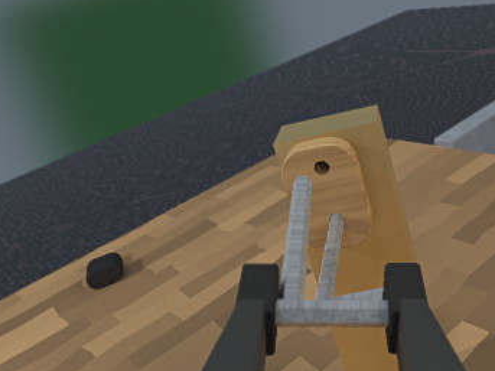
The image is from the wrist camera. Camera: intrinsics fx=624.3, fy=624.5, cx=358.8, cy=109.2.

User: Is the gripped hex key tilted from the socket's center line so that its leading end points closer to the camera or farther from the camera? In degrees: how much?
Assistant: Closer, 1°

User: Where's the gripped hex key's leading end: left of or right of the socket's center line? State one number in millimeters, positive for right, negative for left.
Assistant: -5.4

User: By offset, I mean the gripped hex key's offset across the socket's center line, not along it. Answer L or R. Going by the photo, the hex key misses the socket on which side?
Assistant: L

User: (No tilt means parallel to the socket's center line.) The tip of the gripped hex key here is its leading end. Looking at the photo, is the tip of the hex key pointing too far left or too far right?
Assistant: It's pointing too far left.

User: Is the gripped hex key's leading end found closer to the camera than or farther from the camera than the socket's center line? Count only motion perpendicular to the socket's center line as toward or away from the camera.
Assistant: Closer

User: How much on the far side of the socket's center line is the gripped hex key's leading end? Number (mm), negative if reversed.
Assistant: -10.7

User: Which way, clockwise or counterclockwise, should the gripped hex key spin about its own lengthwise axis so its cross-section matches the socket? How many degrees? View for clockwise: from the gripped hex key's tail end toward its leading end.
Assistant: Counterclockwise, 16°

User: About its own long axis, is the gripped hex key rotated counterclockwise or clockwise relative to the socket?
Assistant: Clockwise

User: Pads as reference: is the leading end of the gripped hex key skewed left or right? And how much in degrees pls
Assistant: Right, 1°
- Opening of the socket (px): (321, 168)
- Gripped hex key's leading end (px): (302, 182)
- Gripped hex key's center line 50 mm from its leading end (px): (294, 268)
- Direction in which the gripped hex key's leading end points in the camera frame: [-0.04, -0.36, 0.93]
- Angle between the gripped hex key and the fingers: 4°
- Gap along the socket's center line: 38.8 mm
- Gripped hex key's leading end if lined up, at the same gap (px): (310, 213)
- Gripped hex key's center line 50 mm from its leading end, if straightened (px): (278, 261)
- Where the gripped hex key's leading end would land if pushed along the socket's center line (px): (315, 141)
